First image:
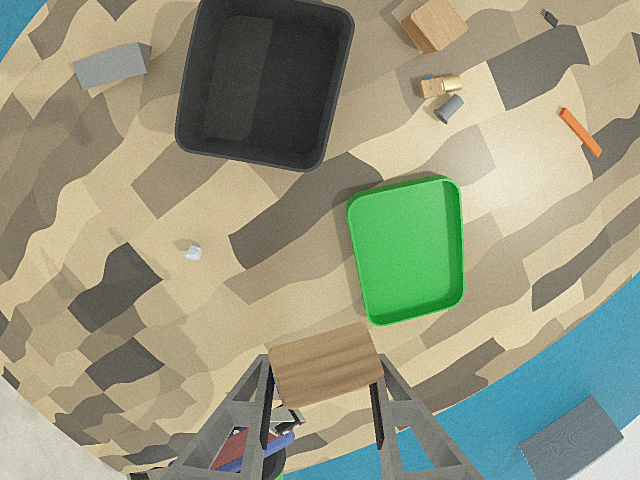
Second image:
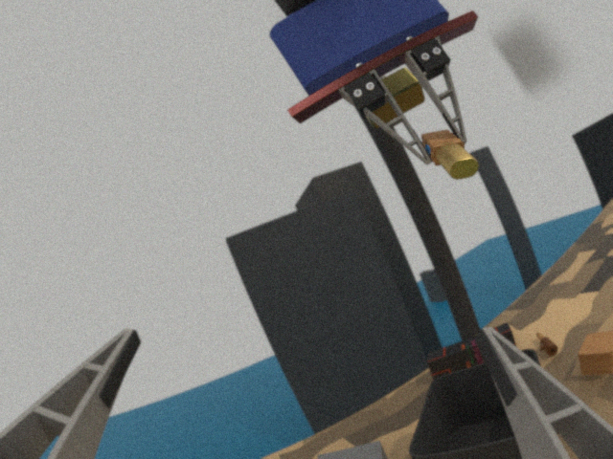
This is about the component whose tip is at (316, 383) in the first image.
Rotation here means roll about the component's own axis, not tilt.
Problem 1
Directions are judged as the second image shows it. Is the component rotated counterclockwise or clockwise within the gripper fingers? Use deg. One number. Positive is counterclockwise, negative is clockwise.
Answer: -17.5

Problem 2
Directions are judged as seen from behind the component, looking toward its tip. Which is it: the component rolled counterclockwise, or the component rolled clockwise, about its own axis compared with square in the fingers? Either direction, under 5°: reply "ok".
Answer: Counterclockwise

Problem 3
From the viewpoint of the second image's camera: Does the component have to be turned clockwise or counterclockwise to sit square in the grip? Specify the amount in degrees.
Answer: 17.5° counterclockwise
